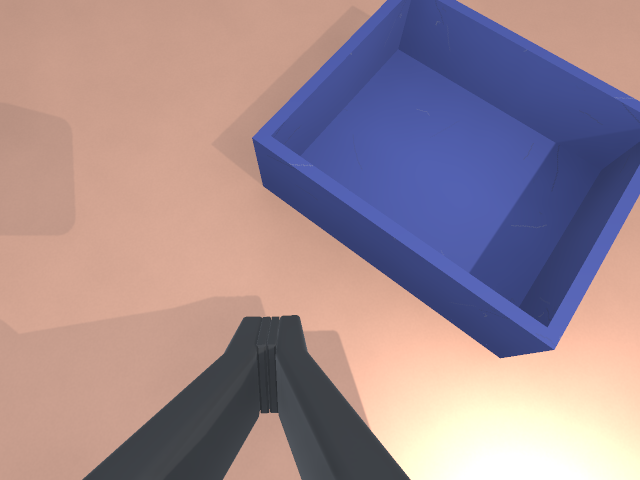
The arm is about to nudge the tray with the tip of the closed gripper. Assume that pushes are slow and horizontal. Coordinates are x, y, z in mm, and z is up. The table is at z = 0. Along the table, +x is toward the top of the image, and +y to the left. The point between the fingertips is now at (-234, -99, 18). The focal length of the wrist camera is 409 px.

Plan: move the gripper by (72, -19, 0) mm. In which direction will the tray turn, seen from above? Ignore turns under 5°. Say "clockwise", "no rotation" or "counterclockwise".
clockwise

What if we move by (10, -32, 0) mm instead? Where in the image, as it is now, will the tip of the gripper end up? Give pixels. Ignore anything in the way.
(385, 310)
